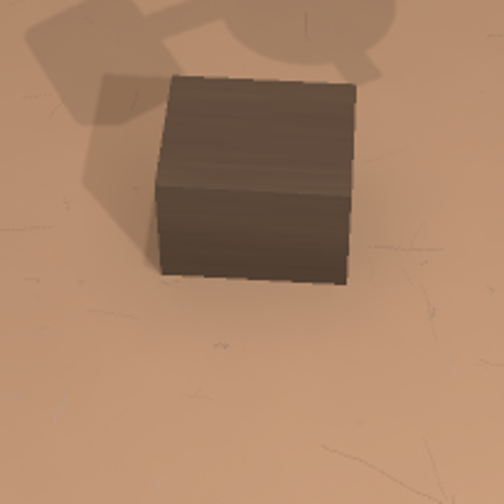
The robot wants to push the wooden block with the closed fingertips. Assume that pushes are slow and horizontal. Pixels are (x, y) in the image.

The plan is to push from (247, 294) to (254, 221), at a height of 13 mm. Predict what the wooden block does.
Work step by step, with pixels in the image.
In the image, it goes mostly up.
The center of mass is at (258, 179). Projected to the push's height, it's at (258, 200).
The push's line passes through the center of mass.
Pushing up, through the center of mass, slides it with almost no turn.
Answer: It slides along with almost no turn.
